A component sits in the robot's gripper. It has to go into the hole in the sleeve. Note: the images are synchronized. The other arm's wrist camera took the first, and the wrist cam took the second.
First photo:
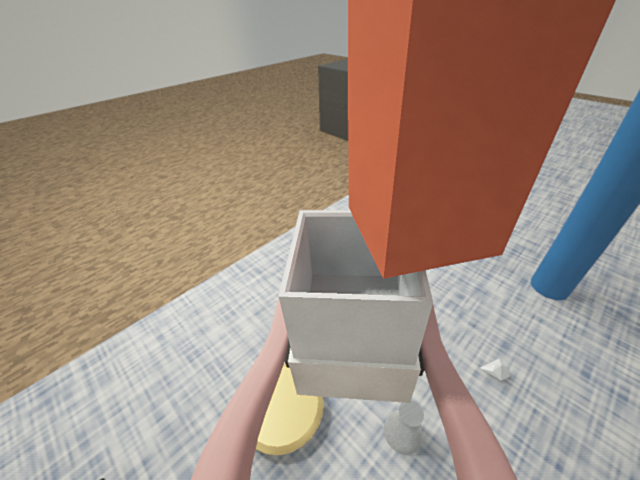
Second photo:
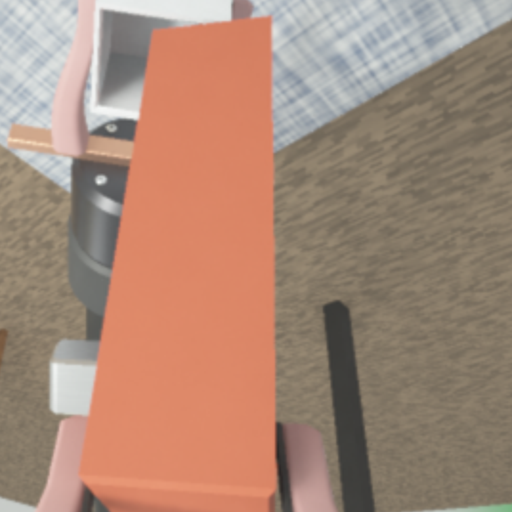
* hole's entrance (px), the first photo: (354, 247)
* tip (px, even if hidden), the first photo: (415, 231)
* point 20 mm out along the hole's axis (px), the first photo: (354, 194)
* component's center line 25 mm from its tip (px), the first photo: (428, 159)
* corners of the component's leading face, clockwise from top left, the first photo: (352, 211), (438, 197), (494, 256), (385, 277)
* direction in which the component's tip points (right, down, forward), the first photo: [0.06, 0.76, 0.65]
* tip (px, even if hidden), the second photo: (215, 71)
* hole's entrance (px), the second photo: (154, 71)
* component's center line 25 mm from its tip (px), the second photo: (211, 123)
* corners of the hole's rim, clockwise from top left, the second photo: (102, 11), (220, 29), (197, 123), (97, 107)
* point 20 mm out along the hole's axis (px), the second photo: (147, 111)
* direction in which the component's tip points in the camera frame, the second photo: [0.13, -0.85, 0.51]
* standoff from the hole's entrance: 2.6 mm
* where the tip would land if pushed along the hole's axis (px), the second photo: (215, 66)
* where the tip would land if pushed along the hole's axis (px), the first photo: (414, 237)

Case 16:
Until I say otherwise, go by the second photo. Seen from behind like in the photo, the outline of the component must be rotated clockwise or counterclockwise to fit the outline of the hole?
clockwise

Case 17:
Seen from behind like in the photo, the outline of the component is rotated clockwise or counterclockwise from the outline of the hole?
counterclockwise

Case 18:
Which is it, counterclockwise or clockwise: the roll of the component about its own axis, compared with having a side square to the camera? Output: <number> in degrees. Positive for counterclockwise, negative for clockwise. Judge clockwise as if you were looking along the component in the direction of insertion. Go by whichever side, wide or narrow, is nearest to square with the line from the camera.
8

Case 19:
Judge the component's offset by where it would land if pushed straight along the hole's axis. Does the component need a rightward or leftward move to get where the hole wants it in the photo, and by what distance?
Leftward, 20.1 mm

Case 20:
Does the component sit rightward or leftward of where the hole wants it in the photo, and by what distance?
Rightward, 20.1 mm

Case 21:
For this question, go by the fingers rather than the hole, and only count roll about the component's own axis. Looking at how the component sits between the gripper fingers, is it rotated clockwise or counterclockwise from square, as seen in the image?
Counterclockwise

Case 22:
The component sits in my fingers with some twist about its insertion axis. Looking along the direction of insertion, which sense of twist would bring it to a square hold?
Clockwise

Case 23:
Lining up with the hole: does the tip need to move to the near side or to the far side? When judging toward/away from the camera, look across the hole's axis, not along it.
far side

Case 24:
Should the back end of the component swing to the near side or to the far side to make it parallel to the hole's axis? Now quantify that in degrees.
0 deg

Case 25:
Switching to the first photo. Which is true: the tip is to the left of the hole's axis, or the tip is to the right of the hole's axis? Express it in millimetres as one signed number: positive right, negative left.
18.9

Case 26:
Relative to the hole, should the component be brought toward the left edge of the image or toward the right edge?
It should be brought toward the left edge.
